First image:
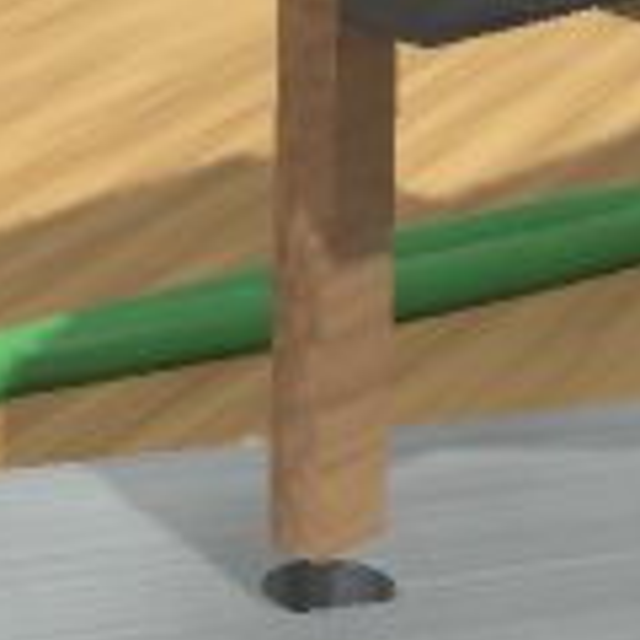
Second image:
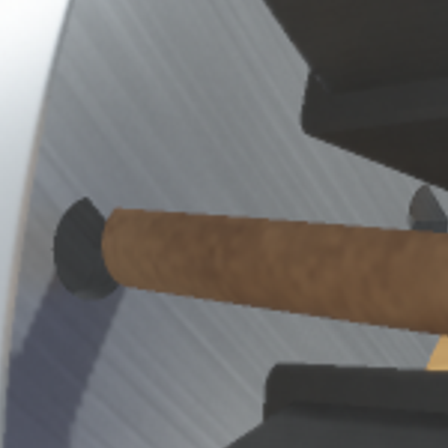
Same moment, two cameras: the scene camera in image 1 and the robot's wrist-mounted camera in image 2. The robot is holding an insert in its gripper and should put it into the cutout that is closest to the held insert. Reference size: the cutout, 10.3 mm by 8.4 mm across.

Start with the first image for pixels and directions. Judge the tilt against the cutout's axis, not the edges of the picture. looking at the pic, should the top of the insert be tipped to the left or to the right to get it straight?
right
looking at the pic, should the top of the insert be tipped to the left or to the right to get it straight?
right
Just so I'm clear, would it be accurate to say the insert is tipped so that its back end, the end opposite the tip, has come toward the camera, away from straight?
No
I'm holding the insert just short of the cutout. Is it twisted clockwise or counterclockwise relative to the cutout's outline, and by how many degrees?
Counterclockwise, 30.2 degrees.
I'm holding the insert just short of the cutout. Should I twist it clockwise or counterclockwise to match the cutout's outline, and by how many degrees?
Clockwise, 30.2 degrees.
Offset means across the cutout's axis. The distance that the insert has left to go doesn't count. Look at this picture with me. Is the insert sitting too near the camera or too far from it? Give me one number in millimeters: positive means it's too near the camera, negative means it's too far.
+2 mm
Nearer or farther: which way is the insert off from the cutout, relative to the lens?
Nearer
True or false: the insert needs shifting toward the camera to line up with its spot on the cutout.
False
